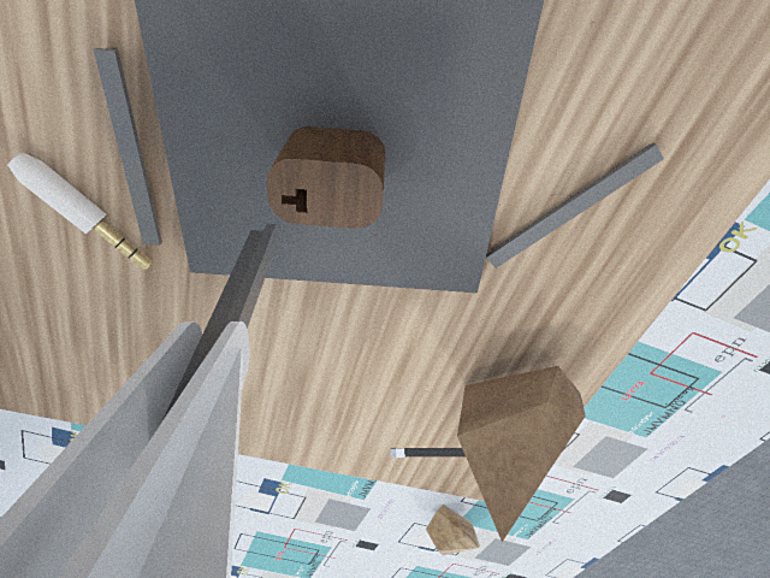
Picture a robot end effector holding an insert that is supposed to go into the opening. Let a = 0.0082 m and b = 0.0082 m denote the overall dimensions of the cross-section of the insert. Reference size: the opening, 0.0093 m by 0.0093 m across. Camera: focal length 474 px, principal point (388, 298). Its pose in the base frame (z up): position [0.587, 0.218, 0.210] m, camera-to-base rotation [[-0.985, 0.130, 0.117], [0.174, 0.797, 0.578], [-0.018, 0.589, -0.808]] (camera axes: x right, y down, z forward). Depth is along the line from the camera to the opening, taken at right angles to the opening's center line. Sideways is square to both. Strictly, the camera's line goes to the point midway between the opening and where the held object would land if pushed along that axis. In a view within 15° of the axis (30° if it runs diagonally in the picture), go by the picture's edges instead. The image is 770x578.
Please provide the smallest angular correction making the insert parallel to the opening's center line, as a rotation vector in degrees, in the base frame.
[0, 2, 0]

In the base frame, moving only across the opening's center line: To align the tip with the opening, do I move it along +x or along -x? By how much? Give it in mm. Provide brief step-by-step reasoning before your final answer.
Move right ≈ 4.7 mm, along [-0.78, 0.63, 0.00]
Move to the far side ≈ -4.8 mm, along [0.63, 0.78, 0.00]
x: 4.7 × -0.78 + -4.8 × 0.63 = -6.7 mm
Answer: 6.7 mm -x

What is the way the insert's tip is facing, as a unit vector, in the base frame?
[0.03, -0.01, -1.00]

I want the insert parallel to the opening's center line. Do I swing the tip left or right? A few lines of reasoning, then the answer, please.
Tip at (263, 233)
30 mm back along its center line: (242, 285)
If it were straight, that would be at (239, 284)
The difference has a component of 3.1 px right
At about 3.69 px/mm, that's 3.1 / 3.69 = 0.8 mm
Its back end leans asin(0.8 / 30) = 2° that way, so its tip points left
Answer: Right

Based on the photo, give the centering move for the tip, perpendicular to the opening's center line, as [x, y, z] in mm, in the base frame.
[-6.6, -0.8, 0.0]

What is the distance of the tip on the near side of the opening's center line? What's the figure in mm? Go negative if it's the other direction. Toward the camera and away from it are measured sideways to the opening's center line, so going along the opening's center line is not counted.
-4.8

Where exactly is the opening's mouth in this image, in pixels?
(294, 200)

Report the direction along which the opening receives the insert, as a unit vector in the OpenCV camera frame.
[0.02, -0.59, 0.81]

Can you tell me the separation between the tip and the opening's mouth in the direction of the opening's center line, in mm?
22.3

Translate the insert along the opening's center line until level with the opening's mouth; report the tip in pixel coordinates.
(277, 205)
